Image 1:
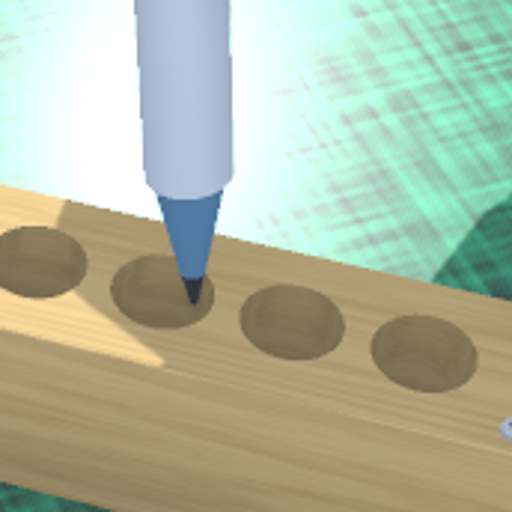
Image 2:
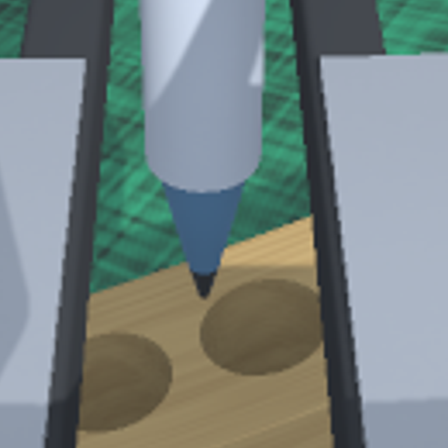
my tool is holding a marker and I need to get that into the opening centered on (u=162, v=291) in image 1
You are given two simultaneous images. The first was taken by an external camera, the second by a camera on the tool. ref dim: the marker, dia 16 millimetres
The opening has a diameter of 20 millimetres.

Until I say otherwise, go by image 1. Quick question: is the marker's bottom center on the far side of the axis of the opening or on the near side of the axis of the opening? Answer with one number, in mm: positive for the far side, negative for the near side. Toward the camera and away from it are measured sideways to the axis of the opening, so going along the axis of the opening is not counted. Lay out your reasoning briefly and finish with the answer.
Image 1: bottom at (194, 302), opening at (162, 291)
Image 2: bottom at (204, 295), opening at (264, 325)
Let g be the gap along the axis, d the offset away from image 1's camera, and s the offset to the right in image 1
s ≈ 6.2 mm
In image 1 it looks -1.1 mm out along the axis: 0.71 g + 0.71 d - 0.01 s = -1.1
In image 2 it looks 6.9 mm out along the axis: 0.67 g - 0.72 d - 0.2 s = 6.9
Solving: g = 5.1 mm, d = -6.6 mm
So: -6.6

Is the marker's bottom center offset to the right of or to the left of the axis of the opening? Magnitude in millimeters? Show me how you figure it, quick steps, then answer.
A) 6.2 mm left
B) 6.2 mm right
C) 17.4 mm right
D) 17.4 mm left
Bottom at (194, 302), opening at (162, 291)
Gap along the axis ≈ 5.1 mm
Pushed straight in, it lands at (190, 320)
Its miss has a component of 32.5 px right
Scale that way ≈ 5.28 px/mm
Offset = 32.5 / 5.28 = 6.2 mm
So: B

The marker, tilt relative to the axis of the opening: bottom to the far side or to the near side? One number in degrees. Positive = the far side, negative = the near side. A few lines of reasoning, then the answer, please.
If it were straight, the marker would be seen about 45° from end-on
It's seen about 50° from end-on
Its tail end leans 50 - 45 = 5° to the far side, so its bottom points to the near side
So: -5

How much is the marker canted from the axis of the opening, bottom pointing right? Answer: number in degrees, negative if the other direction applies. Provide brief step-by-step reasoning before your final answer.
Bottom at (194, 302)
50 mm back along its center line: (185, 78)
If it were straight, that would be at (231, 97)
The difference has a component of 49.0 px left
At about 5.86 px/mm, that's 49.0 / 5.86 = 8.4 mm
Its tail end leans asin(8.4 / 50) = 10° that way, so its bottom points right
So: 10
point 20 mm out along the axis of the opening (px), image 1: (175, 215)
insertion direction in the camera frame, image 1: [0.01, 0.60, 0.80]
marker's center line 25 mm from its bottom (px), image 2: (203, 178)
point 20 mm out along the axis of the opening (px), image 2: (241, 237)
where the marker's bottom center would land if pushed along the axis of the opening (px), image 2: (210, 316)
